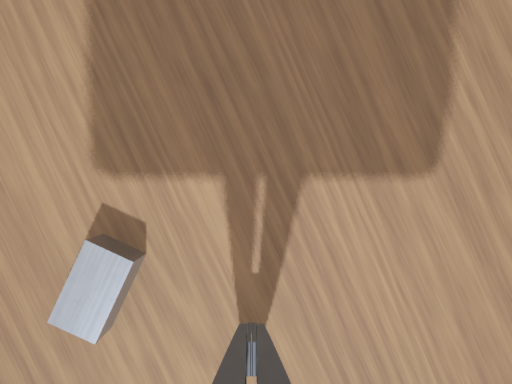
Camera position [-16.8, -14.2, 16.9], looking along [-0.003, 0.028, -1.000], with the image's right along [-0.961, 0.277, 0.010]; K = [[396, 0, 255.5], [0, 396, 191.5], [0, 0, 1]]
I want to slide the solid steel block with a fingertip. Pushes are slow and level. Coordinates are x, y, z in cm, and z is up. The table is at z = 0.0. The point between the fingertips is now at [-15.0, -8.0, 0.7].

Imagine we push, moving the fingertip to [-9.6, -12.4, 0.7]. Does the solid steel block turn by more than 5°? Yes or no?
Yes
